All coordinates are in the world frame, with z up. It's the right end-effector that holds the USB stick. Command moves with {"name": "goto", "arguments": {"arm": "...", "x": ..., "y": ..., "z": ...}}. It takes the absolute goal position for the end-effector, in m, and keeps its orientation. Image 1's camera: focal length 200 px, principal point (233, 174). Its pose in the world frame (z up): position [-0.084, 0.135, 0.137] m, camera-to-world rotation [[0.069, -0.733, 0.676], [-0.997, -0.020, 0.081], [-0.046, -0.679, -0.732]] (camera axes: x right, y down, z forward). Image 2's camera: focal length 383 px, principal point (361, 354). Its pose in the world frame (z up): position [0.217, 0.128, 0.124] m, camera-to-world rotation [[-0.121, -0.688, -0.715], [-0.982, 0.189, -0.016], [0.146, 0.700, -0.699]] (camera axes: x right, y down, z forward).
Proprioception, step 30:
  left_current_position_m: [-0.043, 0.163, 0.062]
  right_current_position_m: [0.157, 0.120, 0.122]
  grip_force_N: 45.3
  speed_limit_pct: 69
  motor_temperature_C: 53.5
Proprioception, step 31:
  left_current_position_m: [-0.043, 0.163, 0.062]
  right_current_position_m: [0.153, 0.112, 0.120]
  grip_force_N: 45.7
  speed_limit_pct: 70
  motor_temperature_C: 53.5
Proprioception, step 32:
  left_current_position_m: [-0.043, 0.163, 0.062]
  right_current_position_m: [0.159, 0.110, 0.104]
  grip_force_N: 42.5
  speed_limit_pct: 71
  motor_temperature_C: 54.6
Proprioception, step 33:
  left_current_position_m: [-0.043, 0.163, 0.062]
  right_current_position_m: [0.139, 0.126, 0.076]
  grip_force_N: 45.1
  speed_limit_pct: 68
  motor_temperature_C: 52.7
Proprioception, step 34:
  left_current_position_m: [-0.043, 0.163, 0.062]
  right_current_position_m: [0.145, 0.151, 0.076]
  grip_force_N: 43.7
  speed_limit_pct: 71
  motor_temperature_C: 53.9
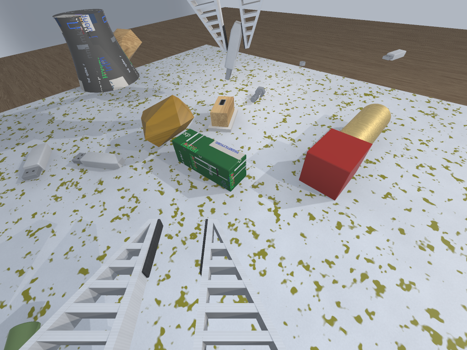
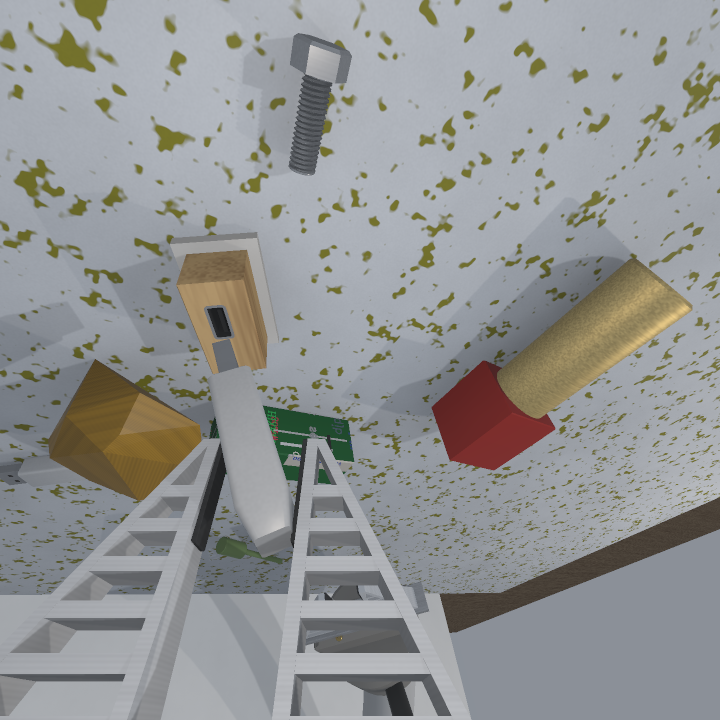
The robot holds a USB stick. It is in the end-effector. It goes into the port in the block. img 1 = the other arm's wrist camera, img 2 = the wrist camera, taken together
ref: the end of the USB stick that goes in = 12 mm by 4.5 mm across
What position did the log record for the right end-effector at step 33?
[0.139, 0.126, 0.076]

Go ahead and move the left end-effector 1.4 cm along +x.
{"name": "goto", "arguments": {"arm": "left", "x": -0.029, "y": 0.163, "z": 0.062}}
